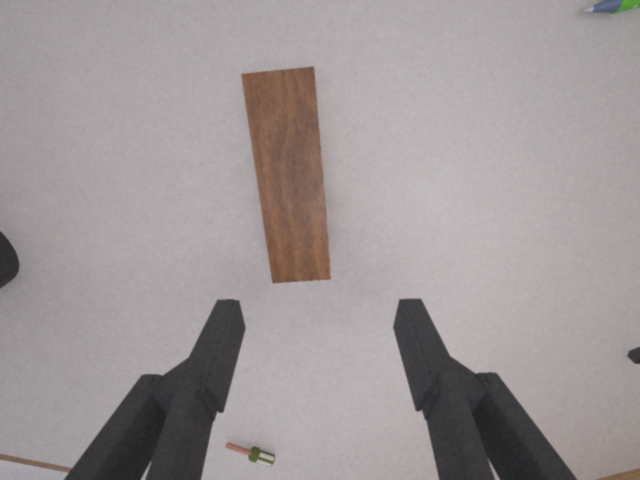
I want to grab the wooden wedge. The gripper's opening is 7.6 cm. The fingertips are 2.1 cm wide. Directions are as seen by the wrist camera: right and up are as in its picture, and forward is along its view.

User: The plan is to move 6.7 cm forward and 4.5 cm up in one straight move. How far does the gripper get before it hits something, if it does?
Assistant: About 7.2 cm

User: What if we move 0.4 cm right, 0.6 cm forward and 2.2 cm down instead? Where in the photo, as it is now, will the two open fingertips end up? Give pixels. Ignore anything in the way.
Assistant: (253, 353) and (399, 352)

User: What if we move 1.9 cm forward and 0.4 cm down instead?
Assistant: (252, 311) and (386, 311)

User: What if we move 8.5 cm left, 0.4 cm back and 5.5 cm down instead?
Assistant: (64, 429) and (222, 428)

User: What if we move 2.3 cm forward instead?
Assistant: (254, 303) and (384, 302)

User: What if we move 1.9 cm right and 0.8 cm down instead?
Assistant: (280, 329) and (432, 328)

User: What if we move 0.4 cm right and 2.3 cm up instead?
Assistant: (251, 268) and (404, 268)

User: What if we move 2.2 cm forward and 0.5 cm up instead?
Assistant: (252, 295) and (384, 294)

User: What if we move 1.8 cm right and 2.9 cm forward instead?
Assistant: (287, 301) and (413, 300)
